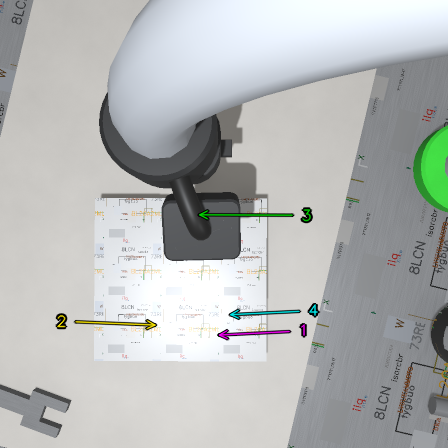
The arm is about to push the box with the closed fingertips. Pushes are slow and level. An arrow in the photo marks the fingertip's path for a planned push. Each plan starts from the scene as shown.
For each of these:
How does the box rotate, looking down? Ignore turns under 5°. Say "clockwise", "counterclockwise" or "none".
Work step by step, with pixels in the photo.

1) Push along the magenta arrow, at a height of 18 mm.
Center of mass: (181, 278)
Path: (289, 331) to (219, 335)
Looking along the push, its line passes 56 mm left of the center of mass.
Pushing on the left turns it clockwise.
Answer: clockwise

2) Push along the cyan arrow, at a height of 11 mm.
Center of mass: (181, 278)
Path: (299, 311) to (230, 314)
Looking along the push, its line passes 38 mm left of the center of mass.
Pushing on the left turns it clockwise.
Answer: clockwise
